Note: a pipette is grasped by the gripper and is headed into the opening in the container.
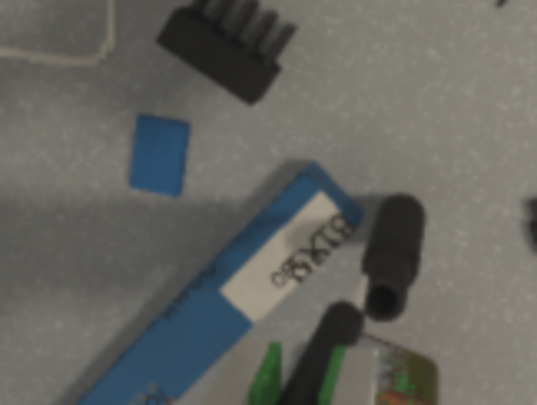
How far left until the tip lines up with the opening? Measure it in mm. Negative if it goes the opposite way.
-5.9

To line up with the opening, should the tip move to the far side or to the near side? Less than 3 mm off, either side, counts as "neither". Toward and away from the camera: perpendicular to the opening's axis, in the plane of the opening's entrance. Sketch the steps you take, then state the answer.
Tip at (365, 277), opening at (382, 300)
Gap along the axis ≈ 2.1 mm
Pushed straight in, it lands at (366, 274)
Its miss has a component of 21.0 px to the near side
Scale that way ≈ 3.44 px/mm
Offset = 21.0 / 3.44 = 6.1 mm
Final answer: far side

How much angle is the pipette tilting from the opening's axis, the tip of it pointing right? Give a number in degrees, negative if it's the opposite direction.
5

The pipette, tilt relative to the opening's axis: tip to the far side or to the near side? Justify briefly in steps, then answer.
Tip at (365, 277)
50 mm back along its center line: (314, 381)
If it were straight, that would be at (342, 356)
The difference has a component of 33.3 px to the far side
At about 4.1 px/mm, that's 33.3 / 4.1 = 8.1 mm
Its rear end leans asin(8.1 / 50) = 9° that way, so its tip points to the near side
Final answer: near side

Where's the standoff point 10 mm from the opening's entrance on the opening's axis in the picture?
(379, 314)

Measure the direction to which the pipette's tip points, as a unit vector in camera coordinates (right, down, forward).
[0.12, -0.48, 0.87]

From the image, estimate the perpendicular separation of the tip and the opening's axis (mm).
8.5
